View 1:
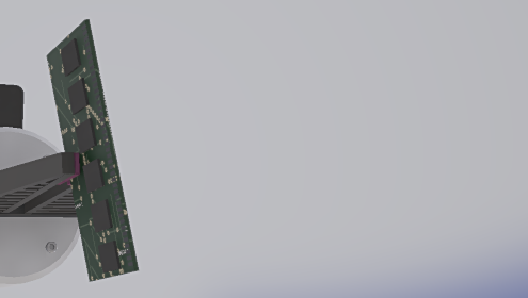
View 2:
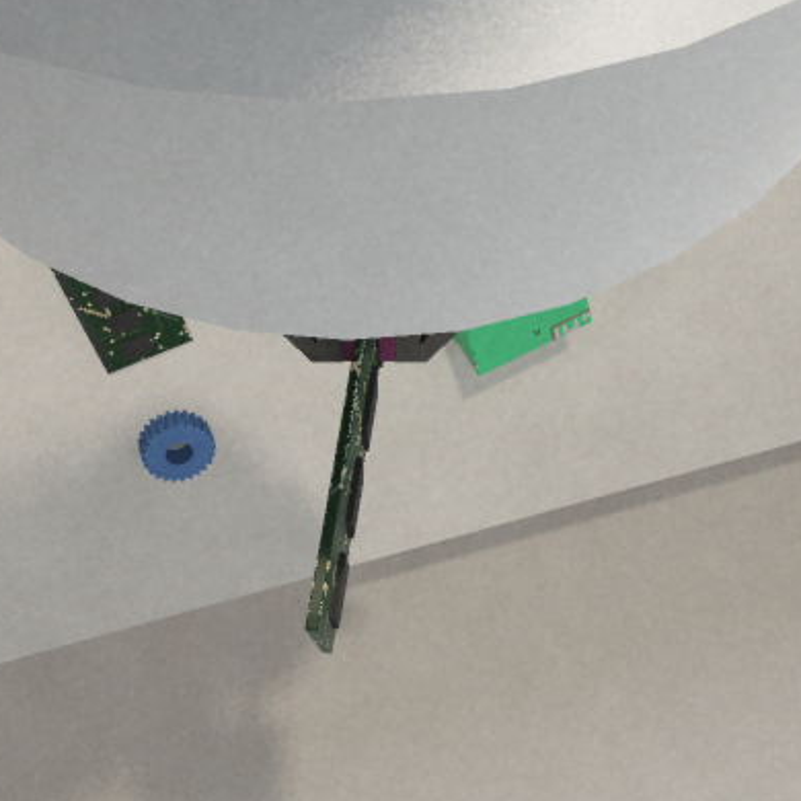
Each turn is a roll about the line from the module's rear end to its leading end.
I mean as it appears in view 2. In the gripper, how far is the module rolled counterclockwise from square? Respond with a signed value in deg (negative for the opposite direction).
-8.6

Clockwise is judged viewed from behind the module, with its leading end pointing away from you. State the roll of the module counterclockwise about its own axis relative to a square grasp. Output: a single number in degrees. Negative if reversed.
-8.6

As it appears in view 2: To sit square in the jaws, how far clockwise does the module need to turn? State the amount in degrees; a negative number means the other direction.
-8.6
